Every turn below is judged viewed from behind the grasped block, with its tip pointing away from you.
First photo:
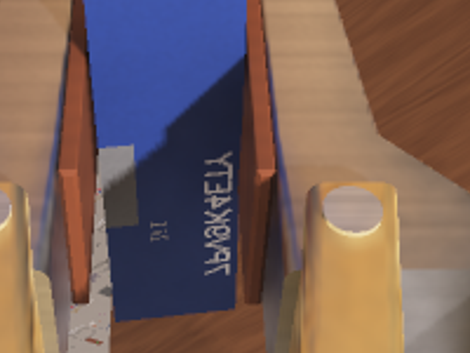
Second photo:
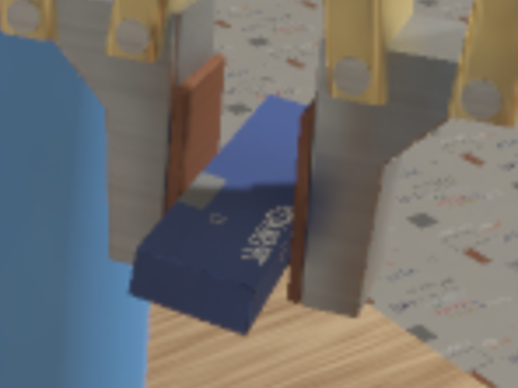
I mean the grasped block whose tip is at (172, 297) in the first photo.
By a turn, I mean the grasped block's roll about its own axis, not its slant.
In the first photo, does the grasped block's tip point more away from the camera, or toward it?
away
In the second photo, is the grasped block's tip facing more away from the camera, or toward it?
toward
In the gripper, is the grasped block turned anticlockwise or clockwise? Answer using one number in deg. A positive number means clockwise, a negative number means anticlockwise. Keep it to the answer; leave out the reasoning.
-6
